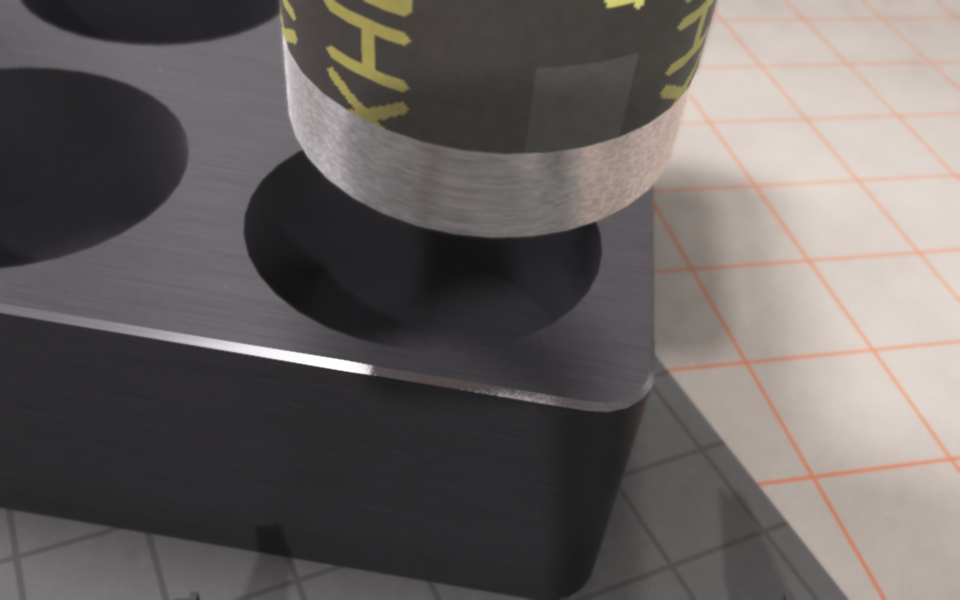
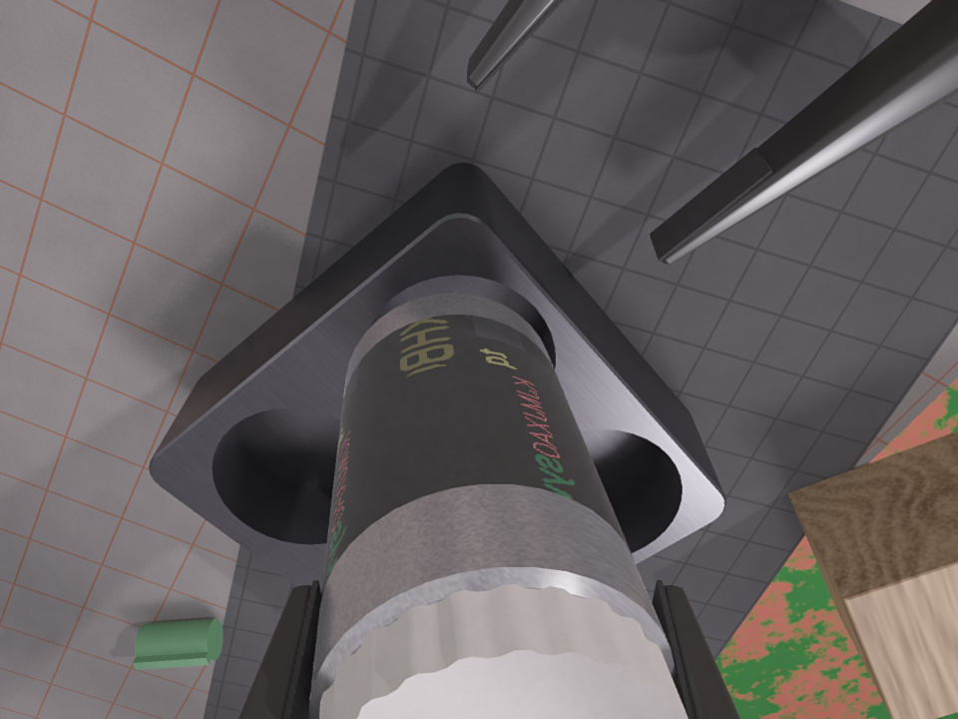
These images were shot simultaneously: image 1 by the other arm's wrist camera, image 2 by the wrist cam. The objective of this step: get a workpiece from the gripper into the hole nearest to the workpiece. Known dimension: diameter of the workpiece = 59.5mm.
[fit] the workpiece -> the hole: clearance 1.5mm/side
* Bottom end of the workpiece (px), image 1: [483, 110]
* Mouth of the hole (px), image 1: [426, 224]
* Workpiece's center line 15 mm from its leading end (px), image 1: [492, 26]
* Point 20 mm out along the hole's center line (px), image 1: [434, 127]
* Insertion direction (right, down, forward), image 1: [-0.11, 0.74, 0.66]
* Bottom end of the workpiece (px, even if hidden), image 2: [449, 386]
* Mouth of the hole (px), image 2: [459, 363]
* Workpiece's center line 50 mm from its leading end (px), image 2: [464, 489]
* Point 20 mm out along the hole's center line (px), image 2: [458, 397]
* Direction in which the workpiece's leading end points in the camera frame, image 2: [-0.10, -0.45, 0.89]
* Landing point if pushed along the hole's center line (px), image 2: [452, 341]
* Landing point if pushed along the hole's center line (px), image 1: [466, 244]

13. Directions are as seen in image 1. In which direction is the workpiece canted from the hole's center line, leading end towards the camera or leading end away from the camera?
Away

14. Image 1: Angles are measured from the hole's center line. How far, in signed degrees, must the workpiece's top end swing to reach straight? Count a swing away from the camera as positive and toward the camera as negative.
+7.0°

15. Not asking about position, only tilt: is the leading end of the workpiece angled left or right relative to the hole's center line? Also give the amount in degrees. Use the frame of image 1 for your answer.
Right, 1.4 deg

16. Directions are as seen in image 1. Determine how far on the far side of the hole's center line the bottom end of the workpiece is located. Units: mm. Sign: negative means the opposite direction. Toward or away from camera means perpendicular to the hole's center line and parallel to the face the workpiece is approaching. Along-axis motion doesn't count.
-4.2

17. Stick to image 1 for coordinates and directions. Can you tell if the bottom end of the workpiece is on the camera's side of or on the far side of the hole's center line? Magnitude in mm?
Camera's side, 4.2 mm

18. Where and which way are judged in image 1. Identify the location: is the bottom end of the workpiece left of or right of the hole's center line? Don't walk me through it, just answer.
Right

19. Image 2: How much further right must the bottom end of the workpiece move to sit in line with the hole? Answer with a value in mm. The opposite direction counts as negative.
+2.8
